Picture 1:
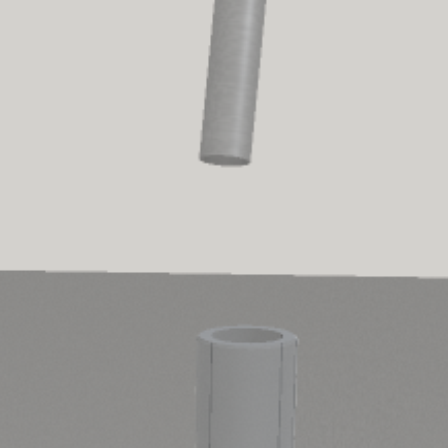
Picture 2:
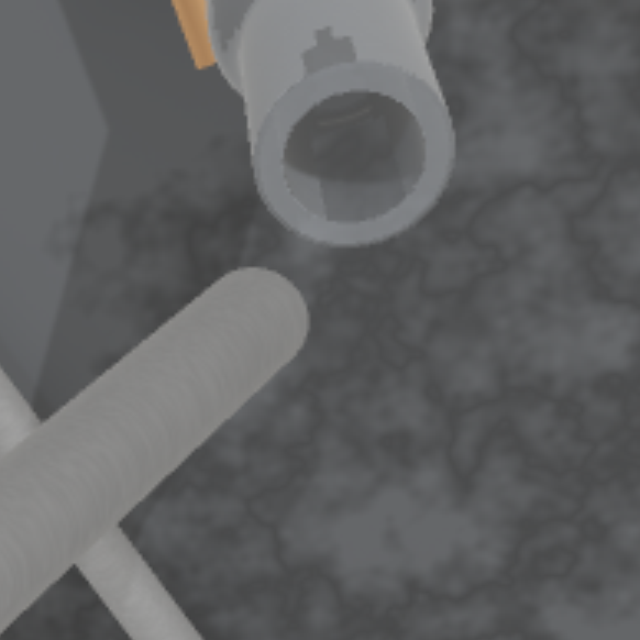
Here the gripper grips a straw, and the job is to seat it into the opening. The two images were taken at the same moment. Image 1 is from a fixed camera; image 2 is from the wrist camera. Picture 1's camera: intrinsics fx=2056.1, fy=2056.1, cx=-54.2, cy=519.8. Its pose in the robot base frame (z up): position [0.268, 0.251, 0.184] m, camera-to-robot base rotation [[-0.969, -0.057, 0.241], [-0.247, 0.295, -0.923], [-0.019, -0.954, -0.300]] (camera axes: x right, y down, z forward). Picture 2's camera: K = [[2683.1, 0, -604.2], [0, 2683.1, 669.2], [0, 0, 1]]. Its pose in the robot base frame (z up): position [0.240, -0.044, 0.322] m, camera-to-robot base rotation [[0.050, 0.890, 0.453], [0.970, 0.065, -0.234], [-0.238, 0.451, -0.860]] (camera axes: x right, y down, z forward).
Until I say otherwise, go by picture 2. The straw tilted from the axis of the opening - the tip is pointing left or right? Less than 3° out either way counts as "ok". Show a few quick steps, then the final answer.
Tip at (254, 319)
30 mm back along its center line: (90, 463)
If it were straight, that would be at (274, 500)
The difference has a component of 174.6 px left
At about 18.36 px/mm, that's 174.6 / 18.36 = 9.5 mm
Its rear end leans asin(9.5 / 30) = 18° that way, so its tip points right
So: right

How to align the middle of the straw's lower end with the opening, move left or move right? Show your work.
Tip at (254, 319), opening at (353, 157)
Gap along the axis ≈ 22.7 mm
Pushed straight in, it lands at (243, 214)
Its miss has a component of 118.9 px left
Scale that way ≈ 14.71 px/mm
Offset = 118.9 / 14.71 = 8.1 mm
So: right

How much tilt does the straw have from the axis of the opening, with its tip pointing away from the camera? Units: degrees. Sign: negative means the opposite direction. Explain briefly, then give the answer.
Tip at (254, 319)
30 mm back along its center line: (90, 463)
If it were straight, that would be at (274, 500)
The difference has a component of 57.1 px closer to the camera
At about 16.24 px/mm, that's 57.1 / 16.24 = 3.5 mm
Its rear end leans asin(3.5 / 30) = 7° that way, so its tip points farther from the camera
So: 7

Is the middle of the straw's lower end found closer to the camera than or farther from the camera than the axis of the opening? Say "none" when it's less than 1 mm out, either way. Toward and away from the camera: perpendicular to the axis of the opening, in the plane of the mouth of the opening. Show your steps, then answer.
Picture 2: tip at (254, 319), opening at (353, 157)
Picture 1: tip at (224, 160), opening at (247, 335)
Let g be the gap along the axis, d the offset away from picture 2's camera, and s the offset to the right in picture 2
s ≈ -8.1 mm
In picture 2 it looks 8.5 mm out along the axis: 0.29 g + 0.95 d + 0.06 s = 8.5
In picture 1 it looks 23.8 mm out along the axis: 0.98 g - 0.03 d - 0.21 s = 23.8
Solving: g = 22.6 mm, d = 2.6 mm
So: farther
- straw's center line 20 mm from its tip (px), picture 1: (238, 16)
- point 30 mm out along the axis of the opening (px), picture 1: (252, 112)
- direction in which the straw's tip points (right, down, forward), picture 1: [-0.10, 0.99, -0.02]
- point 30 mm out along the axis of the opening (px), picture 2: (387, 296)
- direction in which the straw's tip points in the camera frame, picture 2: [0.55, -0.37, 0.75]
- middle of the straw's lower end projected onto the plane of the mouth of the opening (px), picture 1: (221, 323)

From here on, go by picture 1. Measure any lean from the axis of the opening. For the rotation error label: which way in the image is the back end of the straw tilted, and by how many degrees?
Right, 4°

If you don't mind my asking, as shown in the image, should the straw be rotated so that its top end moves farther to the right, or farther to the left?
Its top end should move 4° farther to the left.
